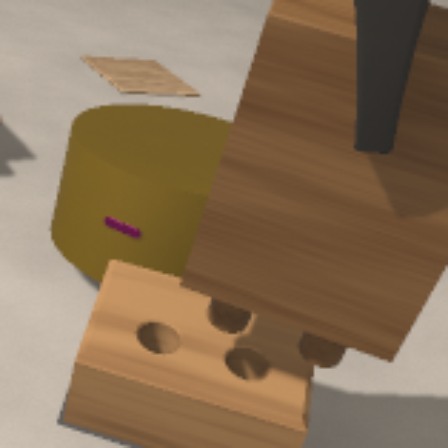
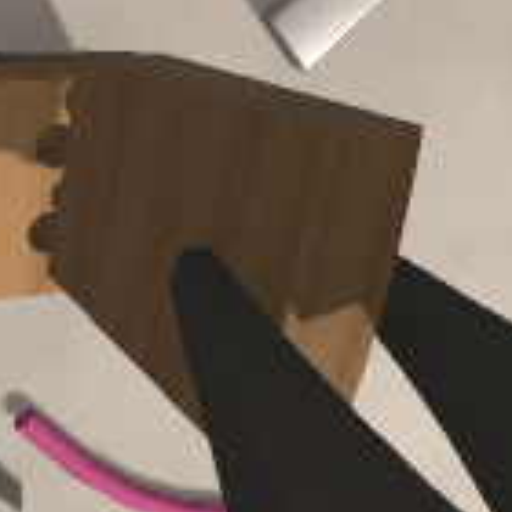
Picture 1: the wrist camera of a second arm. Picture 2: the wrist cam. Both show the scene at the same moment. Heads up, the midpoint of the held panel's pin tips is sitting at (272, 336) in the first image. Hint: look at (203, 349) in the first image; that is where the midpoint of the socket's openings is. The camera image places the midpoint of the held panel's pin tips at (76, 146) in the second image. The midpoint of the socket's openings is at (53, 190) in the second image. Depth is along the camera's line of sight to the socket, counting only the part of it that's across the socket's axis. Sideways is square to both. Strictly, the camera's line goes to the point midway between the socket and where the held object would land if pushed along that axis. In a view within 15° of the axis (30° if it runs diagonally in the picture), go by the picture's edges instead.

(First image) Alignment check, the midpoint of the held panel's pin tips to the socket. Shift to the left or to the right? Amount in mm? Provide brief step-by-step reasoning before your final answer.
Leading end at (272, 336), socket at (203, 349)
Gap along the axis ≈ 8.1 mm
Pushed straight in, it lands at (260, 366)
Its miss has a component of 59.9 px to the right
Scale that way ≈ 5.7 px/mm
Offset = 59.9 / 5.7 = 10.5 mm
Final answer: Left, 10.5 mm
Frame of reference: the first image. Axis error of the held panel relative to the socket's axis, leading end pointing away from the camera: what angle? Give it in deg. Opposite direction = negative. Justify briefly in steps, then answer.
Leading end at (272, 336)
30 mm back along its center line: (324, 214)
If it were straight, that would be at (319, 207)
The difference has a component of 4.8 px nearer to the camera
At about 3.69 px/mm, that's 4.8 / 3.69 = 1.3 mm
Its rear end leans asin(1.3 / 30) = 2° that way, so its leading end points further from the camera
Final answer: +2
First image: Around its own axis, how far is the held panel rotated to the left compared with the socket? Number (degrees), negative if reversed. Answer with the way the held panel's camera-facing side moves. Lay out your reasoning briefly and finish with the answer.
Across its leading end, its midline runs from (207, 312) to (339, 361)
Matched to the socket, that would run from (206, 315) to (339, 357)
So it's rolled about 4° to the left
Final answer: +4
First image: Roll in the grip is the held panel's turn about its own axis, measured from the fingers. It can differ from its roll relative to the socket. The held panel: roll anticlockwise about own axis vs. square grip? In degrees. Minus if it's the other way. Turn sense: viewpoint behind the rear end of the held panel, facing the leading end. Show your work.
Across its leading end, its midline runs from (207, 312) to (339, 361)
Square in the fingers, that would run from (206, 315) to (339, 357)
So it's rolled about 4° clockwise
Final answer: -4
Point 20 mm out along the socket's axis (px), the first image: (227, 271)
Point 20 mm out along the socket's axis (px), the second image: (97, 232)
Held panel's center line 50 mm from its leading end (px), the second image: (252, 252)
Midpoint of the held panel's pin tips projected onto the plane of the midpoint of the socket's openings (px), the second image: (59, 133)
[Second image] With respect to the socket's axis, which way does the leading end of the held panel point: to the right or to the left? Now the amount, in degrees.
Left, 3°
